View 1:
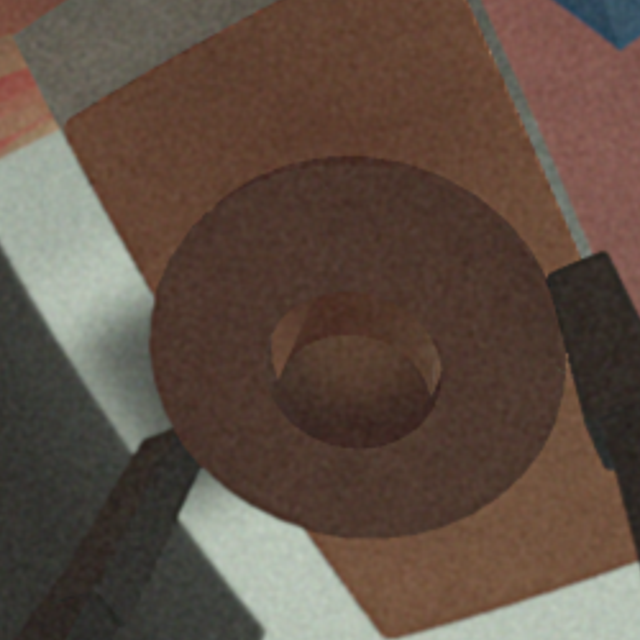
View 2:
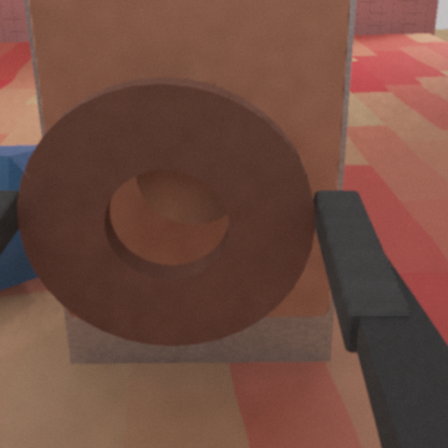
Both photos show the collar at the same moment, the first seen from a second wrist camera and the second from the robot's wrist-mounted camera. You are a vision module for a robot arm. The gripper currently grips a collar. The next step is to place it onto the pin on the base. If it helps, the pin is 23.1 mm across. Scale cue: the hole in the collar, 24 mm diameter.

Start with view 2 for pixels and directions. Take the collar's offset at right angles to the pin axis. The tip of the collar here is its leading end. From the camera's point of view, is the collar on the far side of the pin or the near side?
The far side
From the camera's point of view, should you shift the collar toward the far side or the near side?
The near side
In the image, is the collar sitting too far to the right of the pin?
No
